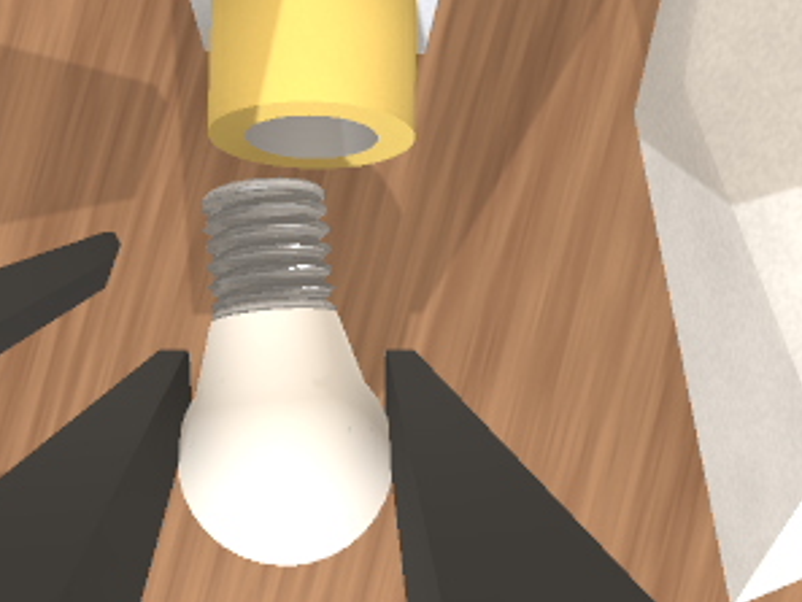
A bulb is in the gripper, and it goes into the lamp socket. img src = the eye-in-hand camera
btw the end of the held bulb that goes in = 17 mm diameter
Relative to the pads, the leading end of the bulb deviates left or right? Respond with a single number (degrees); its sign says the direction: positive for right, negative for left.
-5
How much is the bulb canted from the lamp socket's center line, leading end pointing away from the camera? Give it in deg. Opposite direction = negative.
0
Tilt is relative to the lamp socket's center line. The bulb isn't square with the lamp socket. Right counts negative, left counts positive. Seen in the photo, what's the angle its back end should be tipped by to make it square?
6°
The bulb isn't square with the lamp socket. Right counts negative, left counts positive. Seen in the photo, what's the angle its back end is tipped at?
-6°
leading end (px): [263, 194]
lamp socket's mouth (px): [311, 138]
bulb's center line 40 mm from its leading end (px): [289, 492]
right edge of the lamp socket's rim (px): [377, 140]
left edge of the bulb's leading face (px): [206, 198]
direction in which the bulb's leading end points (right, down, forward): [-0.09, -0.99, 0.06]
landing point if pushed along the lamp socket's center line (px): [264, 131]
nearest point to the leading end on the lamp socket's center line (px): [310, 200]
